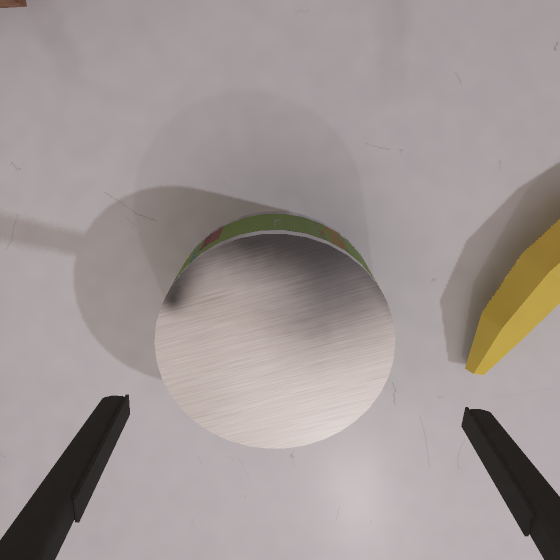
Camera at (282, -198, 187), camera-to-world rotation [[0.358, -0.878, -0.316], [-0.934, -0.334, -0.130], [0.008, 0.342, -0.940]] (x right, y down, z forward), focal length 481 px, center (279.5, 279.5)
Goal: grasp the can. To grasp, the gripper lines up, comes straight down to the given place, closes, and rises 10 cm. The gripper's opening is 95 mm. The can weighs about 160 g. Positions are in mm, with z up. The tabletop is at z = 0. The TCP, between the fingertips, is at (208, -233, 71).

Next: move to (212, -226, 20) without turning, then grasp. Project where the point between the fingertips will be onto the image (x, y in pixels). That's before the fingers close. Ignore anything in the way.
(278, 316)

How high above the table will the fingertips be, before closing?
20 mm

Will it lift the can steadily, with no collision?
Yes

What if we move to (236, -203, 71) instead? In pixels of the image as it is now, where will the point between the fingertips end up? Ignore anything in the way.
(231, 291)

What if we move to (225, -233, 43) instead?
(312, 320)
